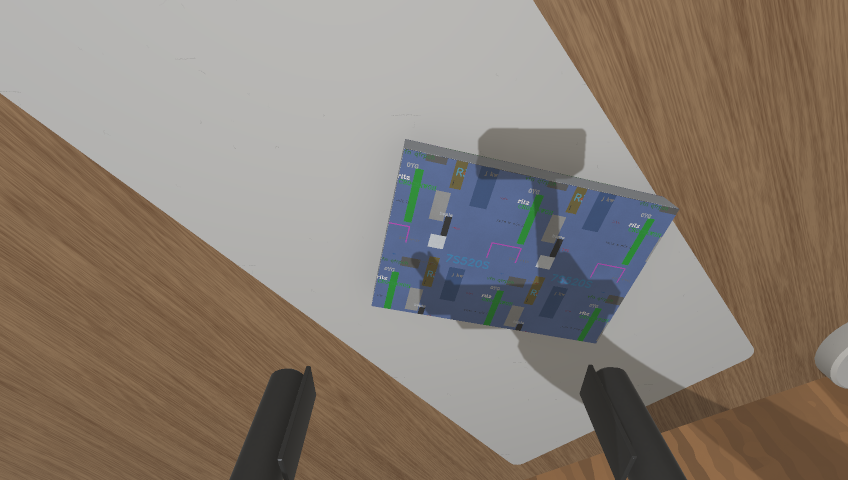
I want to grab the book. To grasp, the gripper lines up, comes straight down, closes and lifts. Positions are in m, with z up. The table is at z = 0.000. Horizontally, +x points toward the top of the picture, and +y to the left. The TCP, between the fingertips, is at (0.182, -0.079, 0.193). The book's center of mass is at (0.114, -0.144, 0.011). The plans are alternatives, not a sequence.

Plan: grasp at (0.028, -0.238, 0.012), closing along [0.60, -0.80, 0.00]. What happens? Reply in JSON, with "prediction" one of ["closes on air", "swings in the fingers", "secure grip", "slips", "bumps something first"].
{"prediction": "slips"}

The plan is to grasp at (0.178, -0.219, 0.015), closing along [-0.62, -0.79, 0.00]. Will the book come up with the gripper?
No

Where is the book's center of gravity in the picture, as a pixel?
(511, 253)
